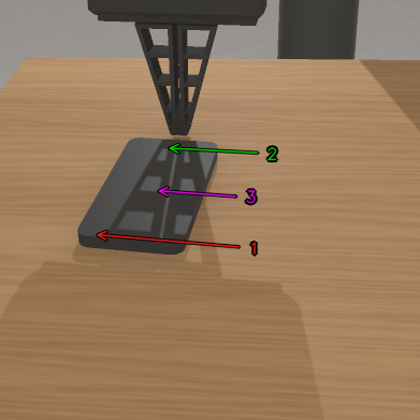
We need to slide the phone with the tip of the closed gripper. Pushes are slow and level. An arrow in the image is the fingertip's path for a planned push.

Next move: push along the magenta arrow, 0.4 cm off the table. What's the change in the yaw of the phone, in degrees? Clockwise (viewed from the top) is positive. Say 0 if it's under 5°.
0
